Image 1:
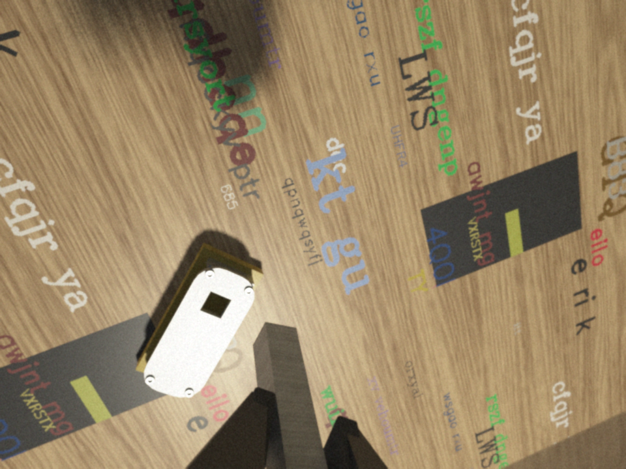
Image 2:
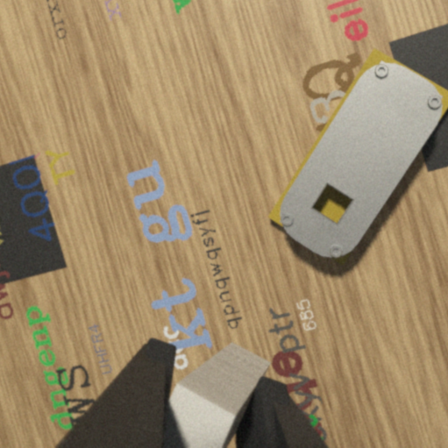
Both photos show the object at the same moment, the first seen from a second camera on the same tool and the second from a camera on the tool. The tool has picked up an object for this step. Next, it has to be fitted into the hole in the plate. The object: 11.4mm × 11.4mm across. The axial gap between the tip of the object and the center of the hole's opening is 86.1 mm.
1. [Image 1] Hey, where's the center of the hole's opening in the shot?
(215, 305)

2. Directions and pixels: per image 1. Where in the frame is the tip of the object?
(274, 336)

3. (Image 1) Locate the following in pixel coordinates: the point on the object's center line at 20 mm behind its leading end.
(282, 385)

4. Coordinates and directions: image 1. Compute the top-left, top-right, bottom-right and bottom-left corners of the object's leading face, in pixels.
(265, 321), (296, 327), (283, 350), (252, 345)

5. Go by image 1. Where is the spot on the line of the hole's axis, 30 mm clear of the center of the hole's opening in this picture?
(217, 334)

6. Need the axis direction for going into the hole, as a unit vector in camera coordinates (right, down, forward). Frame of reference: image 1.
[-0.23, -0.31, 0.92]

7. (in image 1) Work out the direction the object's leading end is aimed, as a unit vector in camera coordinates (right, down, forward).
[-0.19, -0.56, 0.81]

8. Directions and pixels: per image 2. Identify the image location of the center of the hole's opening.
(332, 204)

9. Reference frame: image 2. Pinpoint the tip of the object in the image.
(242, 372)

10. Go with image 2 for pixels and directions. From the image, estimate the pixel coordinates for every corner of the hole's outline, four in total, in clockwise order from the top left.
(327, 184), (352, 200), (336, 224), (311, 208)

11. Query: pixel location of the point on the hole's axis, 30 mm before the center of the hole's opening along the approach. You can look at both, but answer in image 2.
(328, 219)

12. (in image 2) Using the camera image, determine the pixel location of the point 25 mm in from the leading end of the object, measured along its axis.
(224, 392)

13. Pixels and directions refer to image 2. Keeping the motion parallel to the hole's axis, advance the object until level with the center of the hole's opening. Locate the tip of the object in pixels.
(282, 275)

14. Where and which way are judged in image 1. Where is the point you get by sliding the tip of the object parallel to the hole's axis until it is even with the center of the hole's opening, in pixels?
(250, 249)

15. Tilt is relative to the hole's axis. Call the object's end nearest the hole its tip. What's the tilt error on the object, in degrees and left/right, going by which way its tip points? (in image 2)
2° left

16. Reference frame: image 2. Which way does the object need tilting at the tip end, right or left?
Right

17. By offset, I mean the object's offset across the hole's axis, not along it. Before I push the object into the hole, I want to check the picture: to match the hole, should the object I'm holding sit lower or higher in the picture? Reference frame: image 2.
higher

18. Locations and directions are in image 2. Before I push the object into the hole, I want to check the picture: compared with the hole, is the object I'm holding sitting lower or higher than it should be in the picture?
lower

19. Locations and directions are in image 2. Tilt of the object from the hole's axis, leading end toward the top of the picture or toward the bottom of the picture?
down

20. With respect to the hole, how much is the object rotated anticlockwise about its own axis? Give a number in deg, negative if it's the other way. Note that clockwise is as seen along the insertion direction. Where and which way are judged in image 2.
+9

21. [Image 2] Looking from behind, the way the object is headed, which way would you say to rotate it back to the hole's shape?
Clockwise.

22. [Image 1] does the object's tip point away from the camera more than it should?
no
